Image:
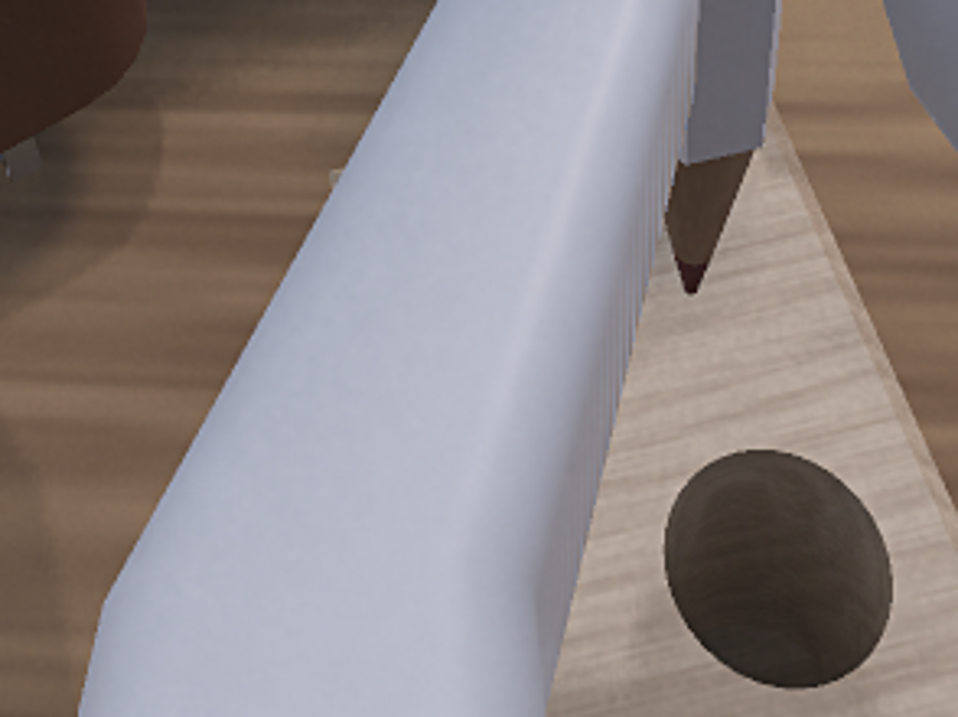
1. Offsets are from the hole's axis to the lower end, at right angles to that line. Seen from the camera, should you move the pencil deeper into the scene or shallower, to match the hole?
Shallower
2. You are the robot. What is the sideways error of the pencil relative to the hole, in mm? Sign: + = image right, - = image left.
-8 mm
